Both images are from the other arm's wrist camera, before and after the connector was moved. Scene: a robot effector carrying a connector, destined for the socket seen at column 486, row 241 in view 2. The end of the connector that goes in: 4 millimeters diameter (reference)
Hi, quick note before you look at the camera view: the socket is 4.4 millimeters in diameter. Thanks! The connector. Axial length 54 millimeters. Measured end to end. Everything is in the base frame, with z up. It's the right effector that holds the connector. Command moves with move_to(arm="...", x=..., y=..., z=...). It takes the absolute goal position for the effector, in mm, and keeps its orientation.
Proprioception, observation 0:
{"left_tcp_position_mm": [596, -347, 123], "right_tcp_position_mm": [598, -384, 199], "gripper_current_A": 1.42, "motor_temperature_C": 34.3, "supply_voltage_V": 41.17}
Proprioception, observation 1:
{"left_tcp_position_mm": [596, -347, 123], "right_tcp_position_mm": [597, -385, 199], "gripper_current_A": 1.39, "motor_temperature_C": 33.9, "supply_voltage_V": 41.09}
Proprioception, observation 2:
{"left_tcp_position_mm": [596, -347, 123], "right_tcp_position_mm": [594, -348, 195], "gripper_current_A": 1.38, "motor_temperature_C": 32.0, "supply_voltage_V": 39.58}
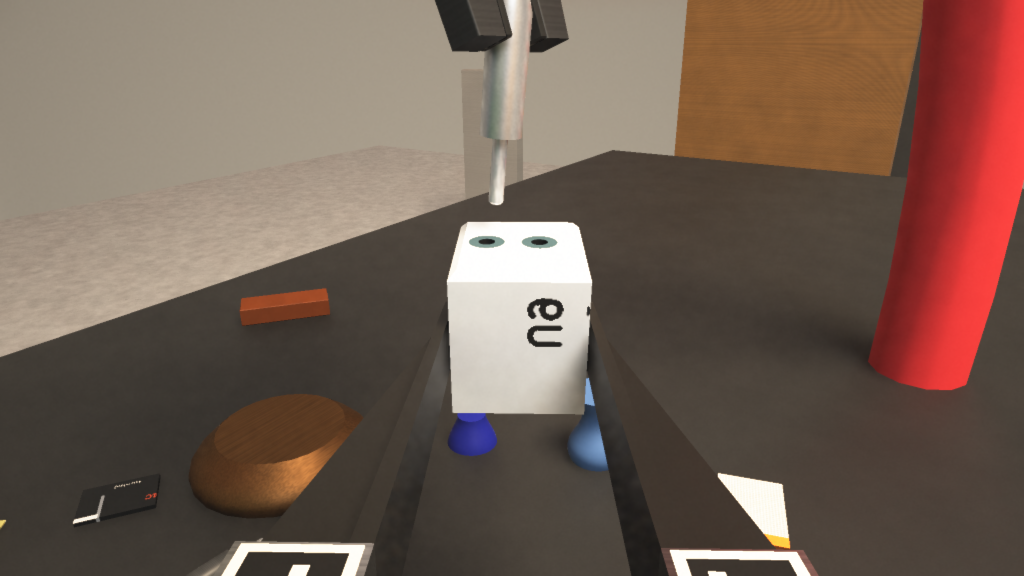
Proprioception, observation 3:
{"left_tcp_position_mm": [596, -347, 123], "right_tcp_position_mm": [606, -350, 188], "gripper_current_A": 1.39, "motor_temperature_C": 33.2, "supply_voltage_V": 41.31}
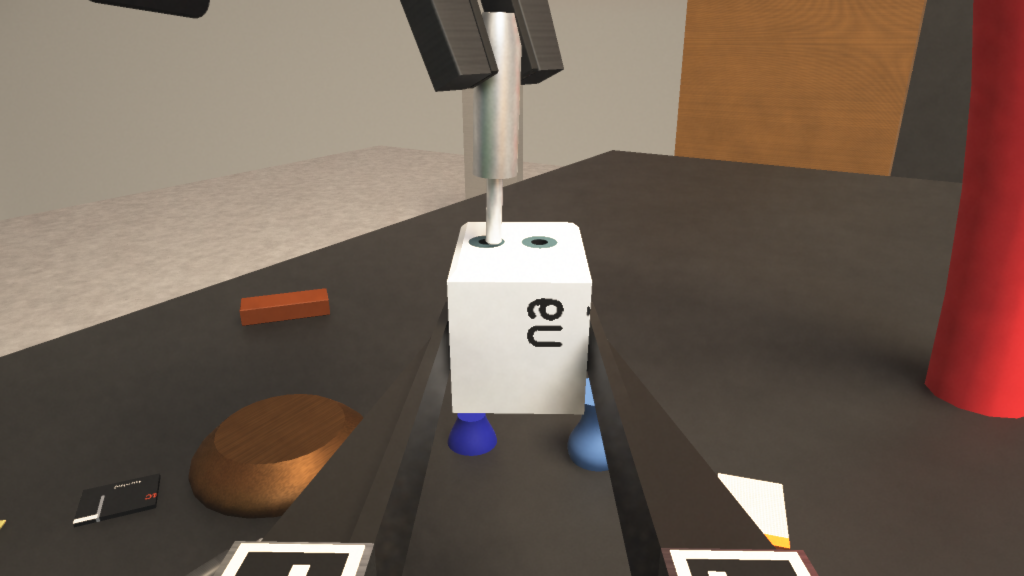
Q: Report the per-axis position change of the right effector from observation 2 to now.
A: [12, -2, -7]

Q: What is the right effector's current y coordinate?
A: -350
